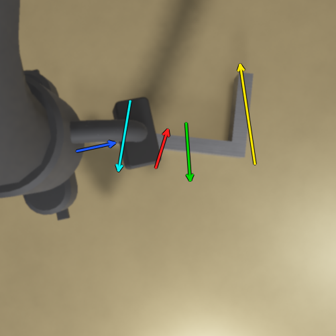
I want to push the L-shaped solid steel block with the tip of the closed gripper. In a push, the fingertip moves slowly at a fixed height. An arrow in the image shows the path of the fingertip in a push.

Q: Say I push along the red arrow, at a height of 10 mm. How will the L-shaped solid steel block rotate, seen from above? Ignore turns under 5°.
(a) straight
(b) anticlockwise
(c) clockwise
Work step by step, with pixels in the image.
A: The push goes from [155, 167] to [167, 129].
In the image, it goes mostly up.
The center of mass is at [186, 132].
The push's line passes left of the center of mass.
Pushing up, left of the center of mass, turns it clockwise.
Answer: c
